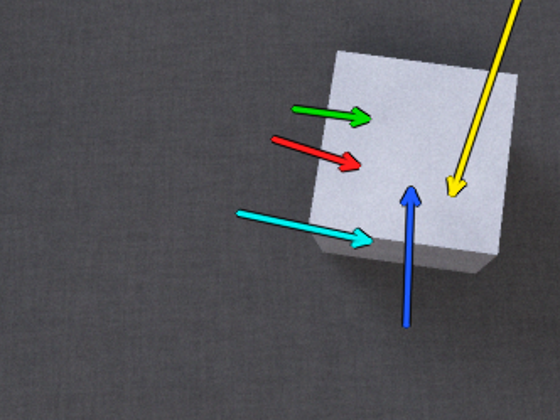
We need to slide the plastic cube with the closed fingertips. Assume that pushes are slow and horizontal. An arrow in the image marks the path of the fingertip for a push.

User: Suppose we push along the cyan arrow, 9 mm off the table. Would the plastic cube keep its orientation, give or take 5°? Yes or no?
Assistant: No
